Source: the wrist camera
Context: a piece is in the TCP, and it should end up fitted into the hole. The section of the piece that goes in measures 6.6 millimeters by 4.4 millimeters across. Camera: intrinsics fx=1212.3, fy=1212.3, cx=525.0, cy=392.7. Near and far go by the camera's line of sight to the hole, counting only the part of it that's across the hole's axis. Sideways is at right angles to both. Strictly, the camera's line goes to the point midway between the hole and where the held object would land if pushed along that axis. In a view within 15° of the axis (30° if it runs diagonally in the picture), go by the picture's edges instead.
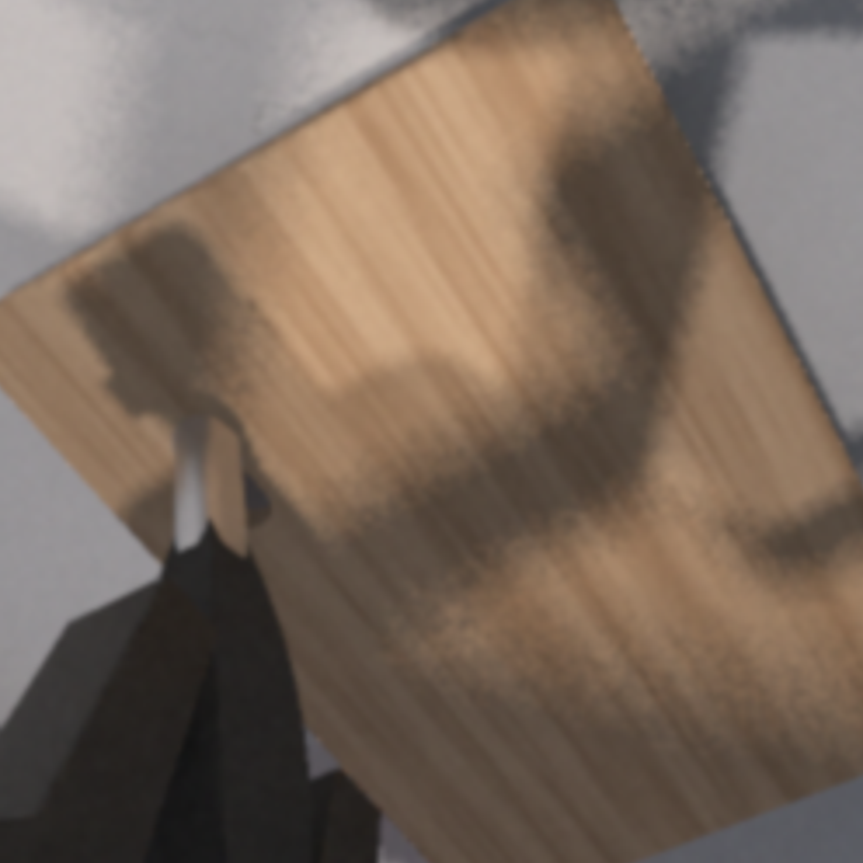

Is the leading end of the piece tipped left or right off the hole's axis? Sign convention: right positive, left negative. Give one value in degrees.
-17.7

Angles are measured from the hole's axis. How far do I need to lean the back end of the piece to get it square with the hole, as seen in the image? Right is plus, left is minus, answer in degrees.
-17.7°

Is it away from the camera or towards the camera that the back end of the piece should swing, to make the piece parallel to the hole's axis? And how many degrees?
12.0° towards

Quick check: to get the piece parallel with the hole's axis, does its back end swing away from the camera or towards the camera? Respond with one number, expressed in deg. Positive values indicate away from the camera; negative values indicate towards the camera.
-12.0

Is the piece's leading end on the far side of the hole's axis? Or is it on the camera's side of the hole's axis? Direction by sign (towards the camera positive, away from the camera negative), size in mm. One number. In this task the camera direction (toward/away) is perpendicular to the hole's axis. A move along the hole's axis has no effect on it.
8.3

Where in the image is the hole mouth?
(237, 498)

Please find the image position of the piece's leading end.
(206, 436)

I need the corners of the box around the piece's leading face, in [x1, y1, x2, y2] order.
[172, 413, 239, 458]

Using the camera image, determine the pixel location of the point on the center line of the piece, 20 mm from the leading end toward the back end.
(216, 627)

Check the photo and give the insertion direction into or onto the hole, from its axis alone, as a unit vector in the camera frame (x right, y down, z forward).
[-0.01, -0.50, 0.87]

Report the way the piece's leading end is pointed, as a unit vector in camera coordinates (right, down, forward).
[-0.21, -0.72, 0.66]

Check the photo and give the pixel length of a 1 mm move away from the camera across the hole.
8.5

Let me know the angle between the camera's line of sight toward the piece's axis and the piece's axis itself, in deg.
48.5

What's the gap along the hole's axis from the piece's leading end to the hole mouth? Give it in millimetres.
3.9 mm

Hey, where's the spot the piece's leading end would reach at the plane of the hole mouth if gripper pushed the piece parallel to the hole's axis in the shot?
(215, 414)

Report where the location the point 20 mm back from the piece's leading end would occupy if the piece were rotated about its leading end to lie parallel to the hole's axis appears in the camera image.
(148, 577)

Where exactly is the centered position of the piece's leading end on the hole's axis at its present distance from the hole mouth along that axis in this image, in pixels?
(229, 522)
